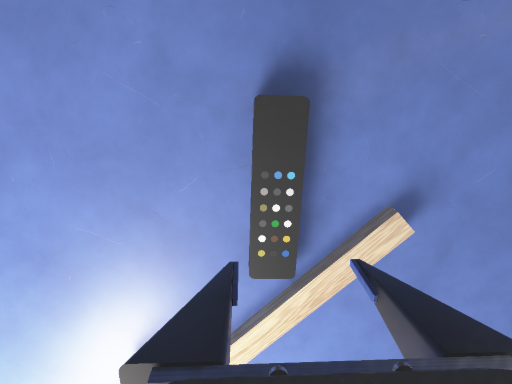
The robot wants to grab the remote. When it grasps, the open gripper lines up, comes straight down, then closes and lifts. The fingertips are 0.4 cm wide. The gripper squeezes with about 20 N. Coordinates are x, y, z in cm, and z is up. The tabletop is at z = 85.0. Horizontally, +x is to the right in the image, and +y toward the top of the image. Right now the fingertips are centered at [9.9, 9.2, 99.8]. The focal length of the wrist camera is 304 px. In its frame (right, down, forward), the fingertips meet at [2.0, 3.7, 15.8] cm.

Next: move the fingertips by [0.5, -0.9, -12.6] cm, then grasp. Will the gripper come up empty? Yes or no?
Yes

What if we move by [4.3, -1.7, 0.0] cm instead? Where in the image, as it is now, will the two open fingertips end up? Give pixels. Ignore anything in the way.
[319, 291] and [424, 288]

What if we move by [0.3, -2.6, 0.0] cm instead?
[245, 306] and [351, 303]
